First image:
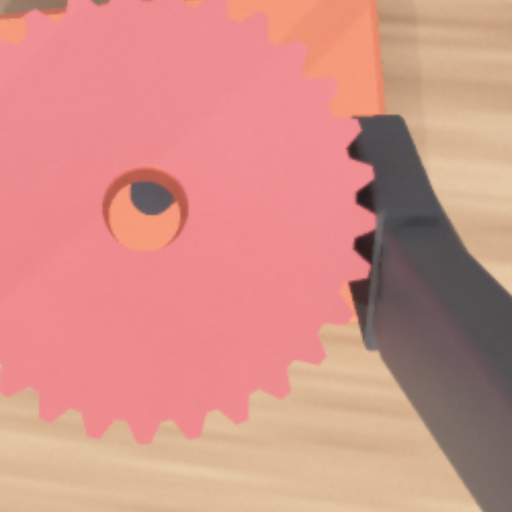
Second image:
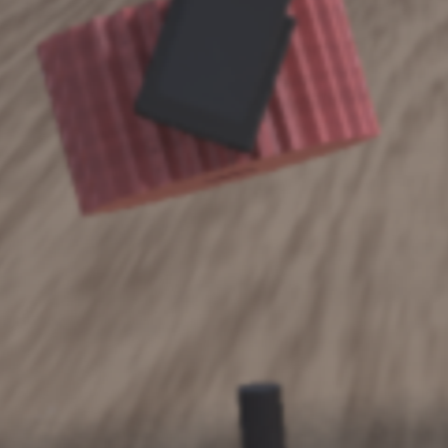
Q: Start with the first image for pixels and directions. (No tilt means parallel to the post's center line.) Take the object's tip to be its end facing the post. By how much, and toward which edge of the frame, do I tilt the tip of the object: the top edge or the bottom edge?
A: 11° toward the top edge

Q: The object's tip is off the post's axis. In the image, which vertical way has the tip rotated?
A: Down

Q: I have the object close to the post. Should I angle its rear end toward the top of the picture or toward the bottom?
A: Bottom

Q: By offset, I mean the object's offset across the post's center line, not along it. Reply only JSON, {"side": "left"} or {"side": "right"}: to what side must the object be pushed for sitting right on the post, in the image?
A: {"side": "left"}

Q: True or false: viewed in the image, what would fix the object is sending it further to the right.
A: False

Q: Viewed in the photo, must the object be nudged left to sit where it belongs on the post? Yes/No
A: Yes

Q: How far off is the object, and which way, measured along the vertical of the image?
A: 2 mm toward the top

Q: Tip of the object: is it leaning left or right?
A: Left.

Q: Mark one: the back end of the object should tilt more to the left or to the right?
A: left
